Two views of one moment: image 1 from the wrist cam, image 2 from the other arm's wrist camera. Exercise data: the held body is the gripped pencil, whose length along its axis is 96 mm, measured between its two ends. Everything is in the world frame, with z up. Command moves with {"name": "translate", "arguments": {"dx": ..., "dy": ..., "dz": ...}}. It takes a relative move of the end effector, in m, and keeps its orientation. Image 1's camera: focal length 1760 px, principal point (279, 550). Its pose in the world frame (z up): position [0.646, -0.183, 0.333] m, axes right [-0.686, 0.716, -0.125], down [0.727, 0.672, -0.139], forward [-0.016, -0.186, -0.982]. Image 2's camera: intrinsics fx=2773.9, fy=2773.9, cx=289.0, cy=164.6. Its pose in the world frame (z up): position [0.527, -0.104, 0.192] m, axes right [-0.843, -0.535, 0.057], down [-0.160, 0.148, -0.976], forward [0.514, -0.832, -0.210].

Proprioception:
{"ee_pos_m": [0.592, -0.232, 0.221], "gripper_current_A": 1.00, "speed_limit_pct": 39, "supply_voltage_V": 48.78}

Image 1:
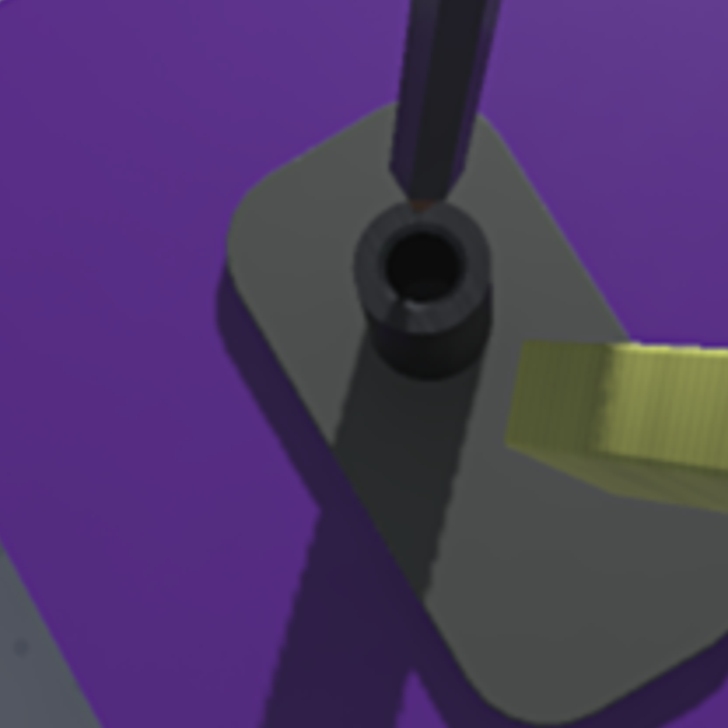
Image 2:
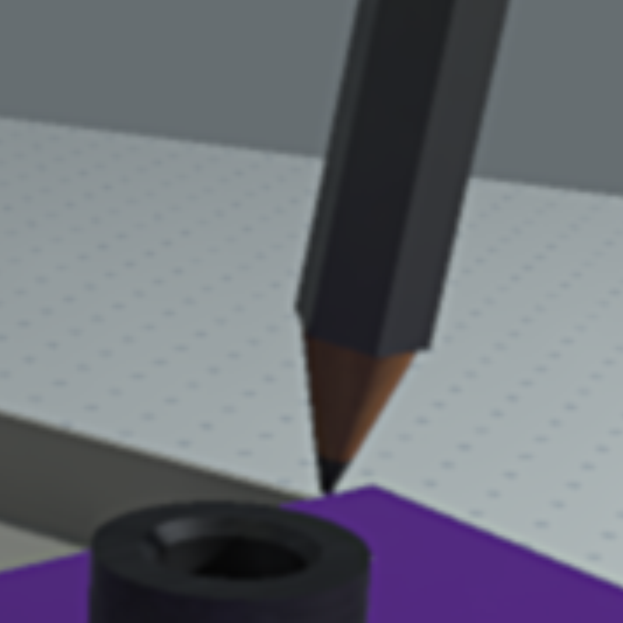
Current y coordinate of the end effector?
-0.232 m
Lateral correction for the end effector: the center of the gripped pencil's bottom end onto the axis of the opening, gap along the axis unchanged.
{"name": "translate", "arguments": {"dx": 0.004, "dy": 0.004, "dz": 0.000}}
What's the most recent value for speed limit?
39%
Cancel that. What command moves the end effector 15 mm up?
{"name": "translate", "arguments": {"dx": 0.000, "dy": 0.000, "dz": 0.015}}
